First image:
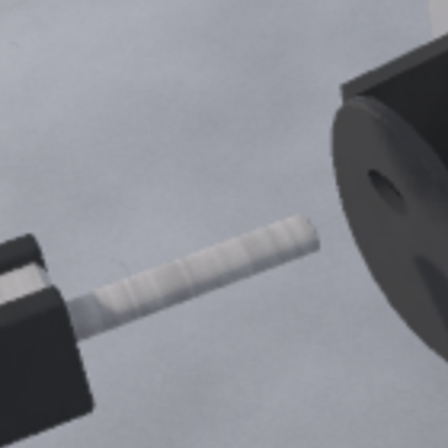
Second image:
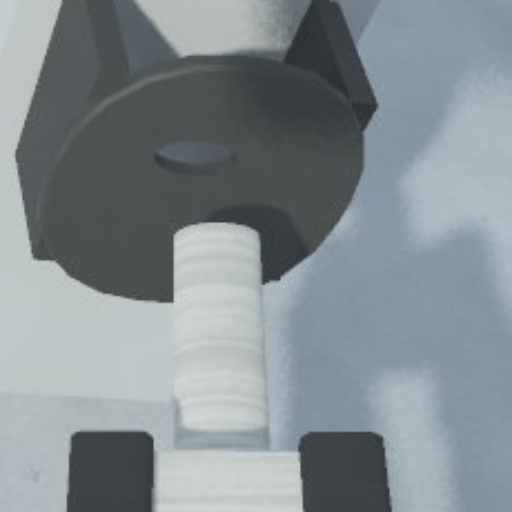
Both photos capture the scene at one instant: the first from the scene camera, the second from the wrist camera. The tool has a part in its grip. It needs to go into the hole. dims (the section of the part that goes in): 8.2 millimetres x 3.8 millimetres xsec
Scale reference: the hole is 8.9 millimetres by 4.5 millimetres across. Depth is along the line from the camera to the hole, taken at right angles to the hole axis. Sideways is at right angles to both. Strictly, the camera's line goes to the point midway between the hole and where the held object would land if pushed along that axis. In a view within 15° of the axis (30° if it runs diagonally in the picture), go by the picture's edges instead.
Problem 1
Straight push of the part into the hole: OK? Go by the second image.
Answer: No. Tilt the part's back end 10° right and 5° to the far side, pivoting on its leading end. Twist it 18° clockwise, as seen from its back end. Then slide it straight in.
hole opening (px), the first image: [388, 192]
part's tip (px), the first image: [310, 231]
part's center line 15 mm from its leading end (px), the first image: [186, 278]
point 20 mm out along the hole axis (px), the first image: [239, 270]
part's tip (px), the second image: [216, 236]
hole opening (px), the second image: [196, 159]
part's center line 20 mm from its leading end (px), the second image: [220, 398]
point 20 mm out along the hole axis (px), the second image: [238, 311]
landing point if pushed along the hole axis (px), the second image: [195, 158]
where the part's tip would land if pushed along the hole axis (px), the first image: [387, 191]
